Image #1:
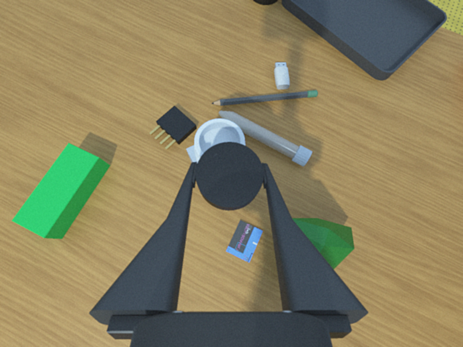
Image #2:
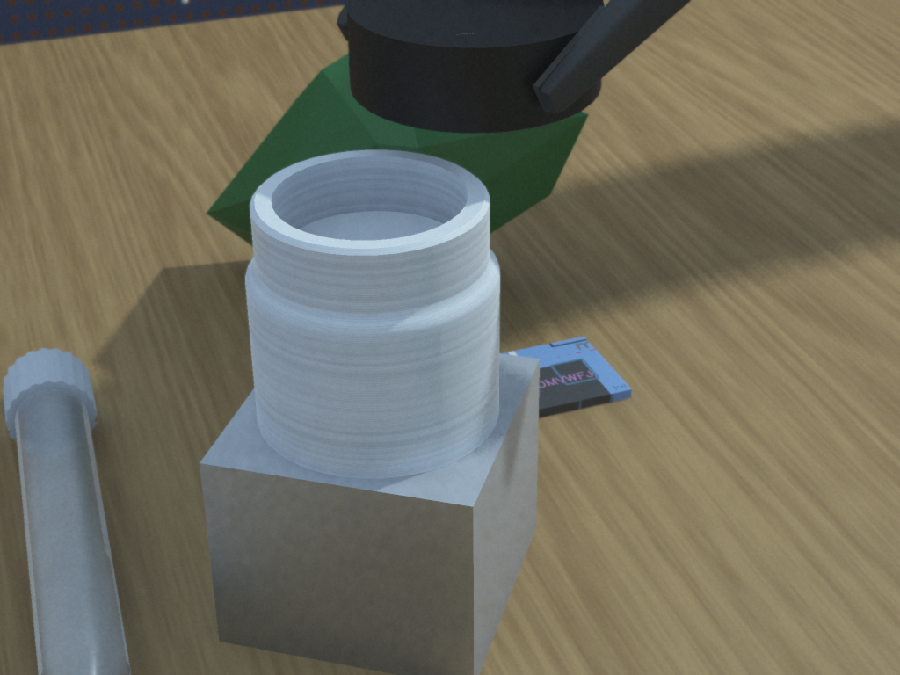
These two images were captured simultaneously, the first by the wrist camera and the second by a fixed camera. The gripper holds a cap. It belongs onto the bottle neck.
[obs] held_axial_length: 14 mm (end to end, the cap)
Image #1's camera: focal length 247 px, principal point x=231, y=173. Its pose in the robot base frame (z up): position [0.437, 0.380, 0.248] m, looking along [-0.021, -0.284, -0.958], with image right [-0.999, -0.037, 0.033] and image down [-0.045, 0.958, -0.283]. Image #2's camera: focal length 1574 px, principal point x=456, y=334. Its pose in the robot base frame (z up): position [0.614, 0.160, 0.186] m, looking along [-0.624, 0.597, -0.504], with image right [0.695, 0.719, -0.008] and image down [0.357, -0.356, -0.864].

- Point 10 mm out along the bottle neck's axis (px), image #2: x=367, y=136
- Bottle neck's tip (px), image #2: x=369, y=196
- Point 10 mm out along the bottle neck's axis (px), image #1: x=219, y=134
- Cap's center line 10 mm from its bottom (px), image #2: x=475, y=27

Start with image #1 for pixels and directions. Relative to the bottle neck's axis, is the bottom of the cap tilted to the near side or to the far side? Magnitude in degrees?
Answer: 0°
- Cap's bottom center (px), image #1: x=229, y=179

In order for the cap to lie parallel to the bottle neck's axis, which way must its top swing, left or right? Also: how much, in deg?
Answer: 0°
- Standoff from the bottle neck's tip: 7.6 mm
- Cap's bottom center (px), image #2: x=475, y=84
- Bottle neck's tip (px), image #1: x=219, y=140

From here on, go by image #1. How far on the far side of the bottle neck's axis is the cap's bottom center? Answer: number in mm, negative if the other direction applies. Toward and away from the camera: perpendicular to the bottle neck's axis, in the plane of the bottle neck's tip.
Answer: -31.4

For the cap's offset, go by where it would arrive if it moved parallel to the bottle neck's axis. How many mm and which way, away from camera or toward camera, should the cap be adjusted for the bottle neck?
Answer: 31.4 mm away from the camera.
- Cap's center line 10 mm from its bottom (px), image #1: x=229, y=175
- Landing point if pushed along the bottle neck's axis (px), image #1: x=228, y=182
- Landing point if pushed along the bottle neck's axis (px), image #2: x=475, y=126

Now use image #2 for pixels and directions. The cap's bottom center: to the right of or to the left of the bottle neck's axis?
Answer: Right

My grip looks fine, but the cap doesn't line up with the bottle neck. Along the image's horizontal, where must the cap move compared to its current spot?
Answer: To the left of it.

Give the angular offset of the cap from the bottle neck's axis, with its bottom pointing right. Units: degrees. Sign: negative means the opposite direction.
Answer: 0

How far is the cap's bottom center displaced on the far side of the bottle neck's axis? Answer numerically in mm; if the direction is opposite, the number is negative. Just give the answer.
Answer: 26.9

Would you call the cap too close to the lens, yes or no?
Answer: No
